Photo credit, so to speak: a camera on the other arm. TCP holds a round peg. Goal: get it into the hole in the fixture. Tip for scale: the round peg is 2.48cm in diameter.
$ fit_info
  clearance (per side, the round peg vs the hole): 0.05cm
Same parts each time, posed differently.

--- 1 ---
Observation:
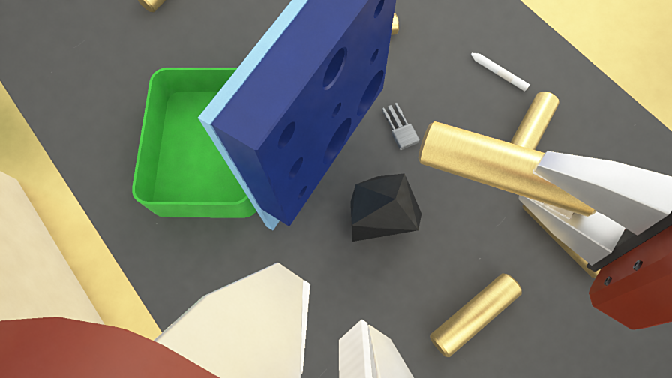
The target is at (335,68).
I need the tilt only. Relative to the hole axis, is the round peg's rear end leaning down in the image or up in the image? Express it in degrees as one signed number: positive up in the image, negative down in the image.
12
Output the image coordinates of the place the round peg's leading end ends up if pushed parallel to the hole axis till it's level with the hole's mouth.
(319,84)

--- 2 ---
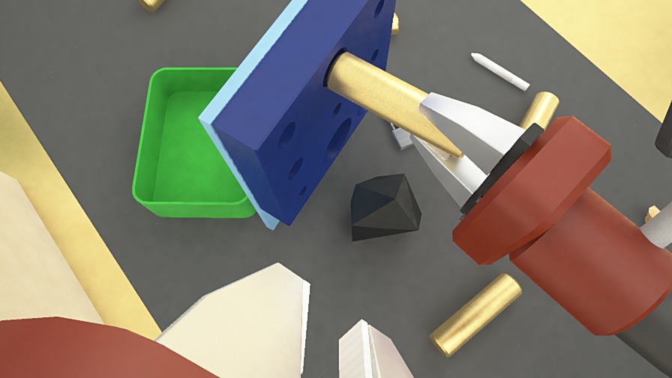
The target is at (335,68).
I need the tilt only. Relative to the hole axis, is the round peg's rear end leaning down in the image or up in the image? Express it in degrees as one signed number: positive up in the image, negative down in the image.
0
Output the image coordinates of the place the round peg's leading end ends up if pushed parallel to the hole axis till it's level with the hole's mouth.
(335,69)

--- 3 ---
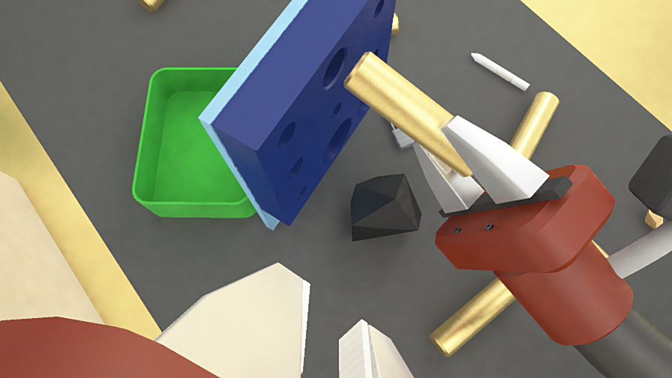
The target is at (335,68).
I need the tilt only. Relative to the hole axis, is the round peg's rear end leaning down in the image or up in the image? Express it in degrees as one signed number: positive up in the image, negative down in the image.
-9
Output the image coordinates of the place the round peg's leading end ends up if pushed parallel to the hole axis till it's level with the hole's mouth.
(332,55)

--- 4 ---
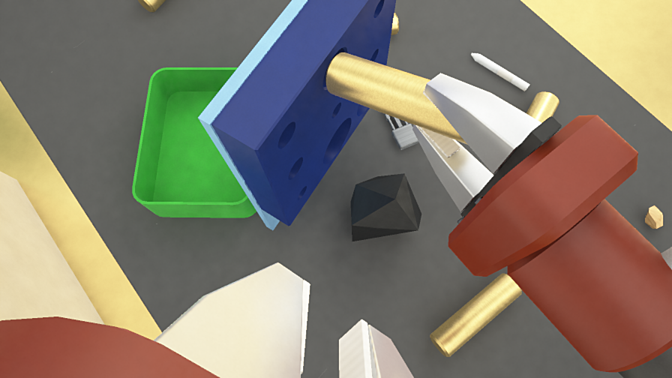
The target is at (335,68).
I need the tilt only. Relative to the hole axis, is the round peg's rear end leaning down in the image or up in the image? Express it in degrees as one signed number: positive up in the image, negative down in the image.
8
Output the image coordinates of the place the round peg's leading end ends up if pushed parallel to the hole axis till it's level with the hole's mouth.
(328,68)

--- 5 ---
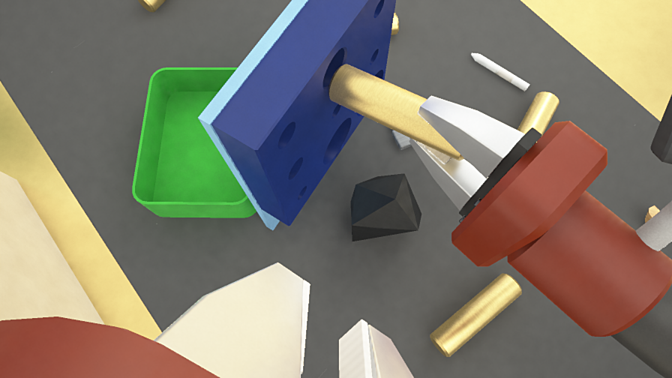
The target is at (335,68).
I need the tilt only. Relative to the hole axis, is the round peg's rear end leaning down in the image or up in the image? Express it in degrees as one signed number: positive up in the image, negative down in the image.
3
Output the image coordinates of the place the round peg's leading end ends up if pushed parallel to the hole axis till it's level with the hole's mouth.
(335,80)

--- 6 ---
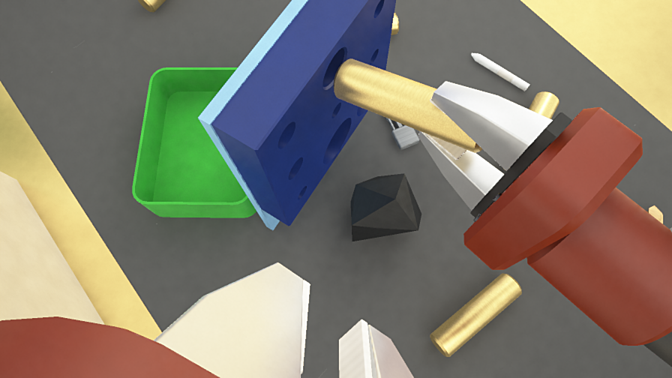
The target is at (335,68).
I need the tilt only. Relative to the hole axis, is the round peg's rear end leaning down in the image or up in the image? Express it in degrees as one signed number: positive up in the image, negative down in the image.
7
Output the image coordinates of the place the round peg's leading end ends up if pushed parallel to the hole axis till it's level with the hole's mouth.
(332,72)

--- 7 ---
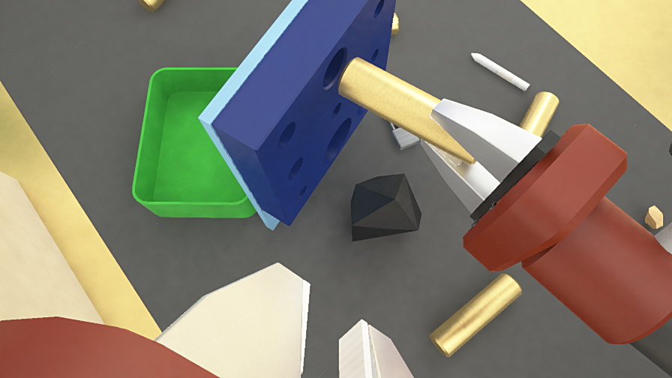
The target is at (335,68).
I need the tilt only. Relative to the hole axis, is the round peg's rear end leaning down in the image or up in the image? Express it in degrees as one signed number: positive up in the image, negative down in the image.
0
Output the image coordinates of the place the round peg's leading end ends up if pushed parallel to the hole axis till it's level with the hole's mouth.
(335,68)

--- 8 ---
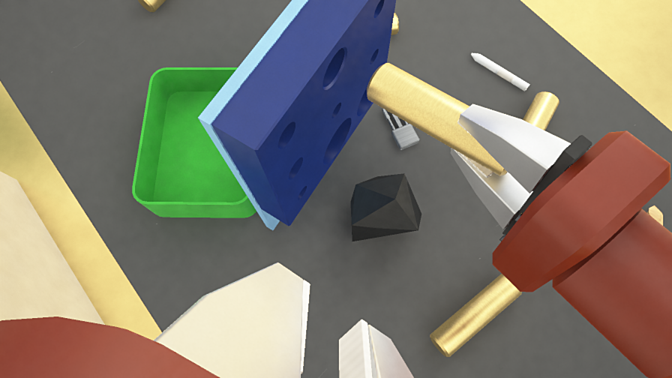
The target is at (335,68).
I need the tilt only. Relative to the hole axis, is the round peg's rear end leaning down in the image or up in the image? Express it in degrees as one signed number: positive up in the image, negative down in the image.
-1
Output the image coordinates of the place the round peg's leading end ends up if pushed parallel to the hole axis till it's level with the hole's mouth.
(340,61)
